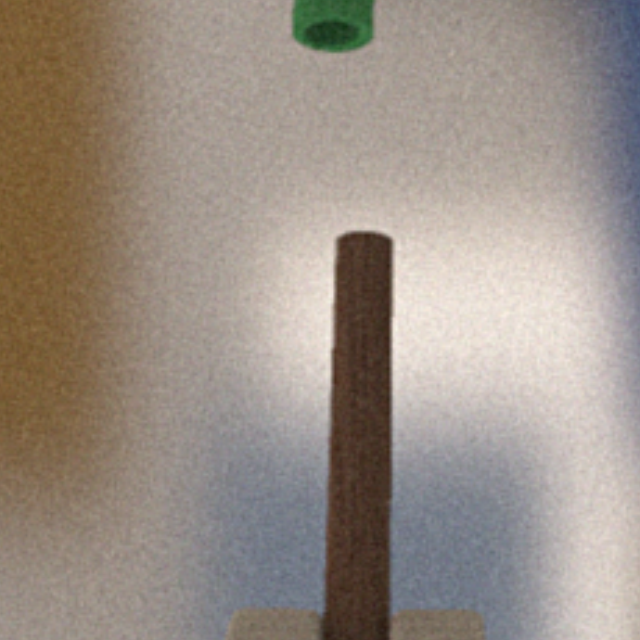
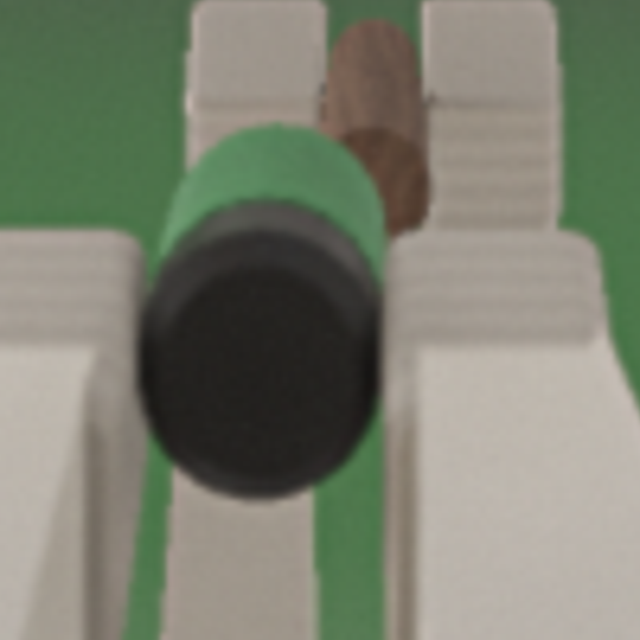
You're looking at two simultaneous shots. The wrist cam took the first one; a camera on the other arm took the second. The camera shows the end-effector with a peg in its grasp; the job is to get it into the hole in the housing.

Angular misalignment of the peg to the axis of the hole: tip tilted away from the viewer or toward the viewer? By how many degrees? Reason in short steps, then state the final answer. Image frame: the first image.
If it were straight, the peg would be seen about 72° from end-on
It's seen about 68° from end-on
Its tail end leans 72 - 68 = 4° toward the viewer, so its tip points away from the viewer
=> 4 degrees away
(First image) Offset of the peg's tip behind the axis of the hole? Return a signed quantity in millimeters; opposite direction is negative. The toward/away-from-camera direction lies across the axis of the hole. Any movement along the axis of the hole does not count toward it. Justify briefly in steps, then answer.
The first image: tip at (364, 241), hole at (333, 34)
The second image: tip at (372, 190), hole at (276, 239)
Let g be the gap along the axis, d the offset away from the first image's camera, and s the offset to the right in the first image
s ≈ 4.4 mm
In the first image it looks 23.8 mm out along the axis: 0.9 g + 0.44 d - 0.01 s = 23.8
In the second image it looks 3.2 mm out along the axis: 0.21 g + 0.96 d + 0.18 s = 3.2
Solving: g = 28.3 mm, d = -3.7 mm
=> -3.7
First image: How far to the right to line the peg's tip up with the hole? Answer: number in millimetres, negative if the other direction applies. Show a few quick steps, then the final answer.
Tip at (364, 241), hole at (333, 34)
Gap along the axis ≈ 28.4 mm
Pushed straight in, it lands at (367, 22)
Its miss has a component of 34.6 px to the right
Scale that way ≈ 7.89 px/mm
Offset = 34.6 / 7.89 = 4.4 mm
=> -4.4
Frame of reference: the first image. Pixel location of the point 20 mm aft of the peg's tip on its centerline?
(360, 418)
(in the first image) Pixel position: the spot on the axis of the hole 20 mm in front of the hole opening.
(328, 183)
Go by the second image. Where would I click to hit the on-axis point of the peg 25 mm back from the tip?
(373, 132)
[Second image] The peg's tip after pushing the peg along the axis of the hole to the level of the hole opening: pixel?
(370, 316)
